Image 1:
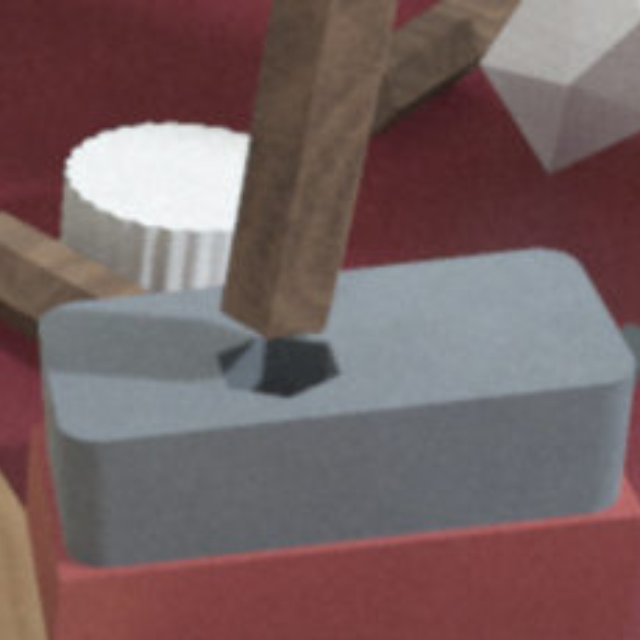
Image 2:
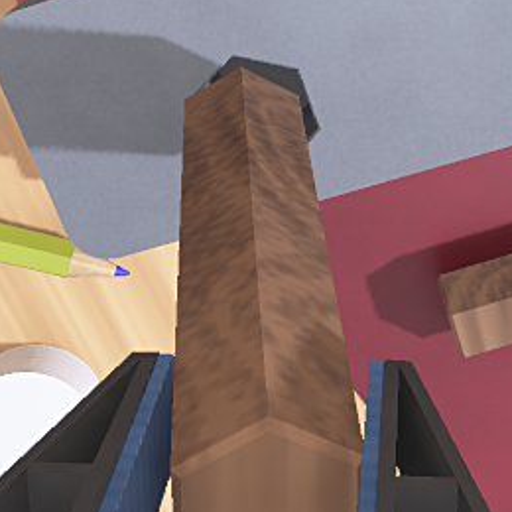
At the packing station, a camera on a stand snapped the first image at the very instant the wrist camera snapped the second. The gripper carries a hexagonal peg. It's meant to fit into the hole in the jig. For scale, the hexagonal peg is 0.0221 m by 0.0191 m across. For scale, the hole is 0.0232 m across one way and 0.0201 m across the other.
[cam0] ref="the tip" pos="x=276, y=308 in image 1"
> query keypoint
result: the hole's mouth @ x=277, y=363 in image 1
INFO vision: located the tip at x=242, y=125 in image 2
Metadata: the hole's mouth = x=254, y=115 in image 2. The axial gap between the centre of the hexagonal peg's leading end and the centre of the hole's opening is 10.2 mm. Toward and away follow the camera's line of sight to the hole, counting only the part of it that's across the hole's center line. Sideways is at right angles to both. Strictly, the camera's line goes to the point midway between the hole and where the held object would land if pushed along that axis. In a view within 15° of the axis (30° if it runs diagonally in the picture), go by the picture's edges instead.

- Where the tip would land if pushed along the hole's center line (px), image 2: x=250, y=105
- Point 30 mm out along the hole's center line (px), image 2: x=229, y=181

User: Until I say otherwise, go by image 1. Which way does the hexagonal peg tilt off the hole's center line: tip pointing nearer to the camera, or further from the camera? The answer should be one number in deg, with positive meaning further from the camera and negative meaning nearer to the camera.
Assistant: 4

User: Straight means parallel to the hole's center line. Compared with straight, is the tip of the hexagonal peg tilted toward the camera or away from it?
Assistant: The tip is tilted 4° away from the camera.
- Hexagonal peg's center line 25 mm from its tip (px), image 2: x=247, y=190
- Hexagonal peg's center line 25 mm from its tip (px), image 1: x=299, y=187
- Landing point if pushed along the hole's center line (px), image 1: x=275, y=358
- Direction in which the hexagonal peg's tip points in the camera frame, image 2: [-0.13, -0.37, 0.92]

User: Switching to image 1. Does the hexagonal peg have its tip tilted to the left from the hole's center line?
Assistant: Yes

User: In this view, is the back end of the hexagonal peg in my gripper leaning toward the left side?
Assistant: No

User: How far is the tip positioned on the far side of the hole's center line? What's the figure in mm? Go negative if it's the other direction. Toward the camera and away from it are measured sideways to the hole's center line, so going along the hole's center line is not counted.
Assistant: 2

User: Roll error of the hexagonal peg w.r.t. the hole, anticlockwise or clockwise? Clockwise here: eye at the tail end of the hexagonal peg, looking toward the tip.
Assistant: Clockwise

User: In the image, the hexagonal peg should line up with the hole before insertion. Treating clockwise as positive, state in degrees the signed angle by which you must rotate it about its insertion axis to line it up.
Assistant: -19°
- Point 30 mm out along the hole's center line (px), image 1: x=278, y=214
